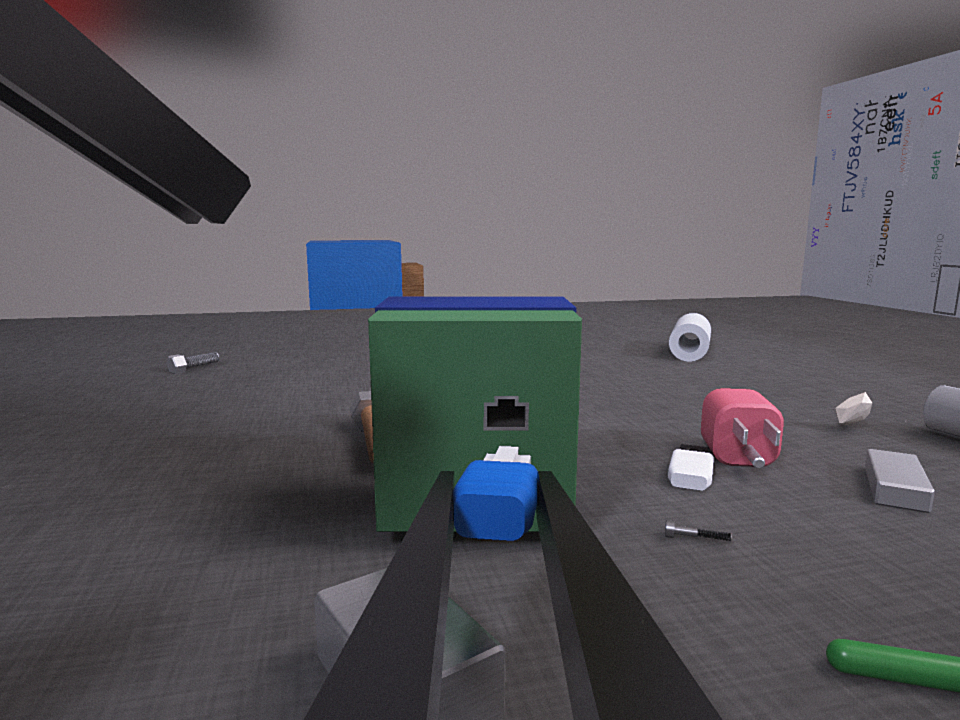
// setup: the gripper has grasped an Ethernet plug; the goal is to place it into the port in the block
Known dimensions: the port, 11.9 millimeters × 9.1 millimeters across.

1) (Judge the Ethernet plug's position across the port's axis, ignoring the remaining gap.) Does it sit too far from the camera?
Yes.
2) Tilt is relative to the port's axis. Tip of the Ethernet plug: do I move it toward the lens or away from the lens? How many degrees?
Toward the lens, 7.2°
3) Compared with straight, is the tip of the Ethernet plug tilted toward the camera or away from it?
The tip is tilted 7.2° away from the camera.
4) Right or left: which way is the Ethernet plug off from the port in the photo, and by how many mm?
Left, 1 mm
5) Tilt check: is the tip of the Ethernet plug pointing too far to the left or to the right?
right
